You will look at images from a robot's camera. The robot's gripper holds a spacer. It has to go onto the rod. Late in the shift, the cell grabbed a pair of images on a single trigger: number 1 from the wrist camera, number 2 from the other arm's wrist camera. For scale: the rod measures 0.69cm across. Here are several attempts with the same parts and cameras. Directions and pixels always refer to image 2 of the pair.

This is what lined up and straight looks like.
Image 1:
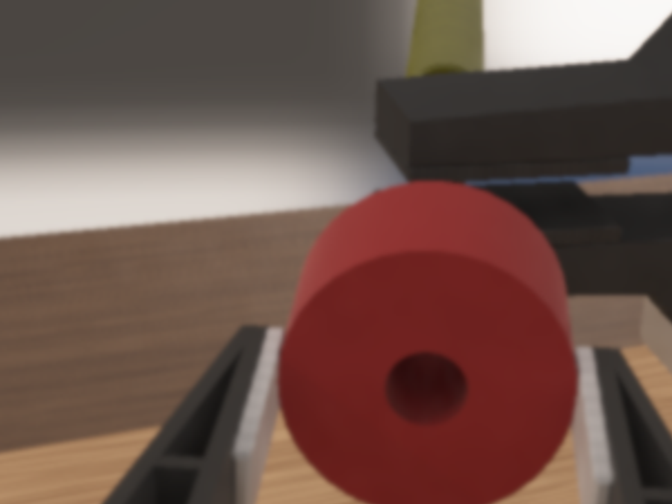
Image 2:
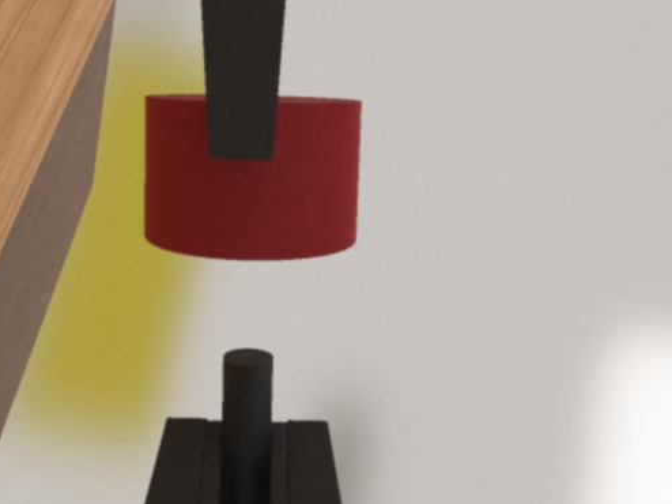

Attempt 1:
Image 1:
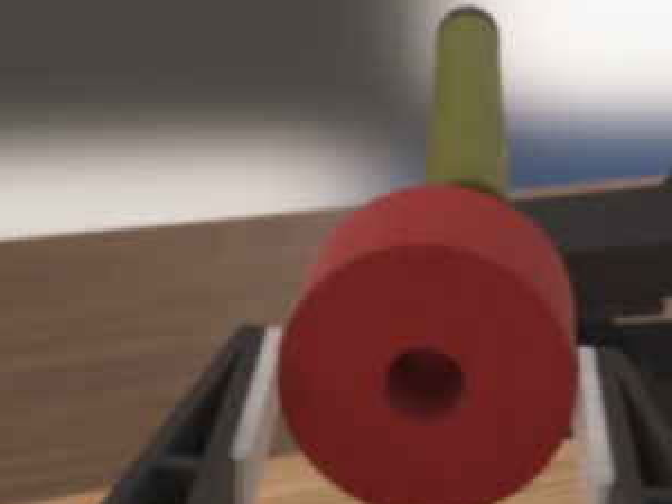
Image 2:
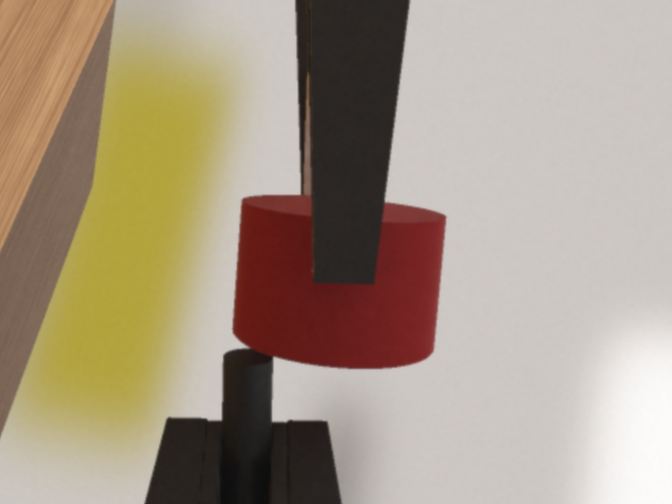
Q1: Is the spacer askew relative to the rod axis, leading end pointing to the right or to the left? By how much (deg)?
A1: 3° left
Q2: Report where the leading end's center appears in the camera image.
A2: (332, 338)
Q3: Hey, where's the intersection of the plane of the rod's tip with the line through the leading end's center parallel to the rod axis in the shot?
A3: (331, 350)
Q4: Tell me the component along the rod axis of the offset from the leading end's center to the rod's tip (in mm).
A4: 1.8

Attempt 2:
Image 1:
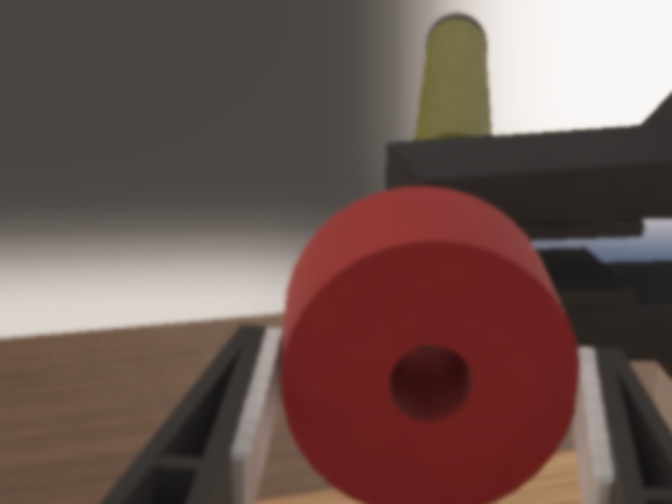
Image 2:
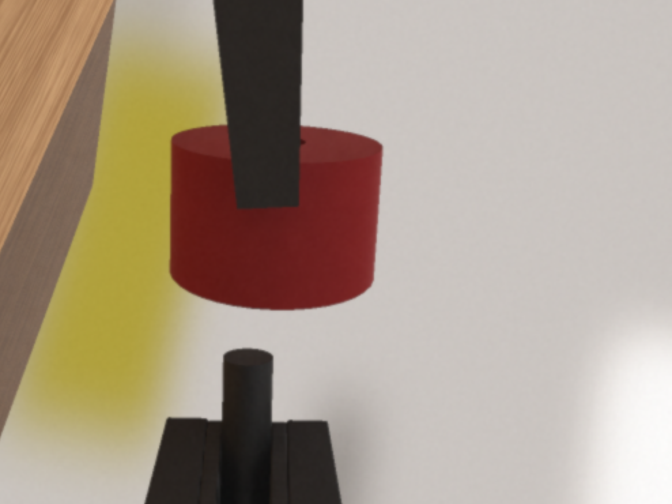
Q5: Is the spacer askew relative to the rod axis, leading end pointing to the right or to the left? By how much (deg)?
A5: 1° left
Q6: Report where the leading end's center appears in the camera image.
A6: (271, 272)
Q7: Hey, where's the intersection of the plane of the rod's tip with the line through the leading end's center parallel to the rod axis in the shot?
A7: (269, 349)
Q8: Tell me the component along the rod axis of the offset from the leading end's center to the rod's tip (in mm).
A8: 11.0
